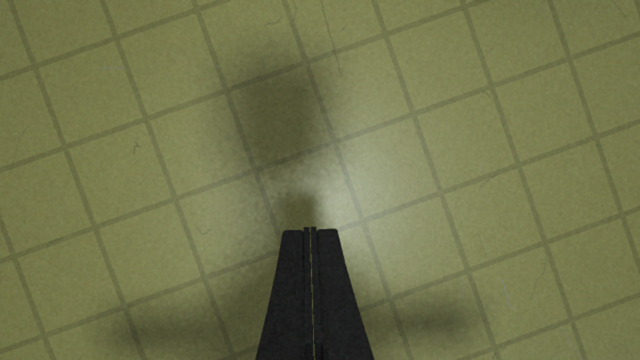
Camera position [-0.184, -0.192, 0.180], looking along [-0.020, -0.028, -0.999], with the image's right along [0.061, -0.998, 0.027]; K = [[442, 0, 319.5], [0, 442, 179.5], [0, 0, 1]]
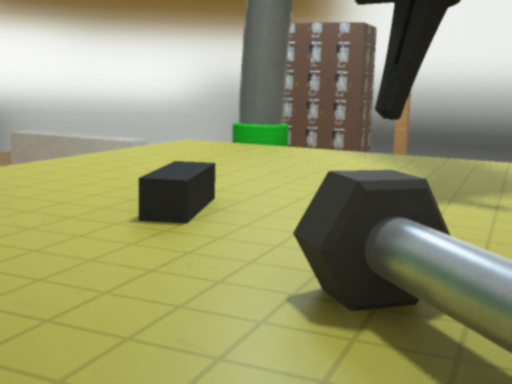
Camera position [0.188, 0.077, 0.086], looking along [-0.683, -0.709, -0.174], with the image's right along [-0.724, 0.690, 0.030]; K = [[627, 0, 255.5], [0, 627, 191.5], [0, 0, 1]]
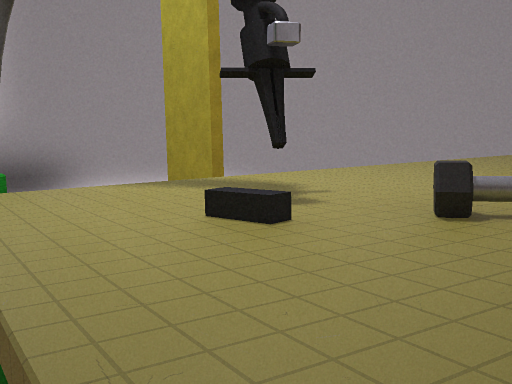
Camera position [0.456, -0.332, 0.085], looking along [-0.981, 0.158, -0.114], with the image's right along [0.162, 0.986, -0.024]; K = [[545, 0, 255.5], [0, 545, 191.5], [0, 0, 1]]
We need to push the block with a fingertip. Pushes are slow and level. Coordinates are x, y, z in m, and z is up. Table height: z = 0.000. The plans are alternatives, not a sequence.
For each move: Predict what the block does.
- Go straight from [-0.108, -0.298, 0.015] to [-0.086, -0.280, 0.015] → It slides along with almost no turn.
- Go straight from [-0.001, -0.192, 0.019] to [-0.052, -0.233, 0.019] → It slides, and turns counterclockwise by about 15° (seen from above).
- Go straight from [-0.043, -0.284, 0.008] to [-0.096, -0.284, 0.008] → It slides, and turns clockwise by about 25° (seen from above).
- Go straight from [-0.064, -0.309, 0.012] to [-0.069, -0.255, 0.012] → It slides, and turns clockwise by about 40° (seen from above).
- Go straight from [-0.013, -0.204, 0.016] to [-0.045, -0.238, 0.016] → It slides along with almost no turn.
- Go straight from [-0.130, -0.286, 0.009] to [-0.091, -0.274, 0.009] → It slides along with almost no turn.
